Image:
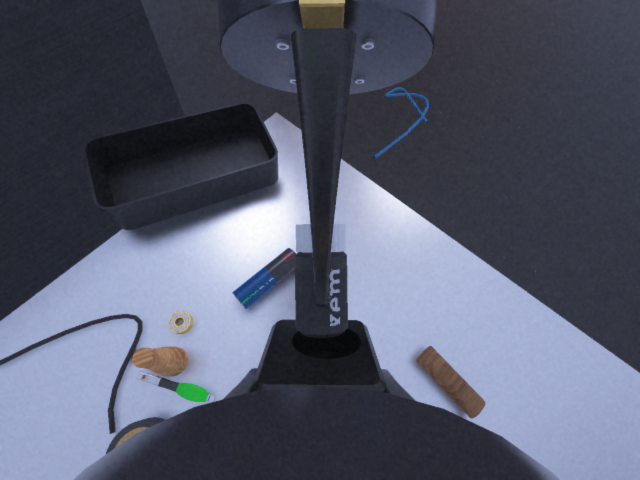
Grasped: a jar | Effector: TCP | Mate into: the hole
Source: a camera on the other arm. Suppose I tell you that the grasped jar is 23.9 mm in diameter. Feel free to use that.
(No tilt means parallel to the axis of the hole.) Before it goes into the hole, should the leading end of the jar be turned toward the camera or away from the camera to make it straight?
away
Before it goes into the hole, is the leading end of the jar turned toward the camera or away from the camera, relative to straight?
toward
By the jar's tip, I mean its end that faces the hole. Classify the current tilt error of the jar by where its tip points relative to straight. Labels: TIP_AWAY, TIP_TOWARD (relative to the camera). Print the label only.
TIP_TOWARD
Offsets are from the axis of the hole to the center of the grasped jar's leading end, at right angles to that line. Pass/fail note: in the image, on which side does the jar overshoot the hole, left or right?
Left
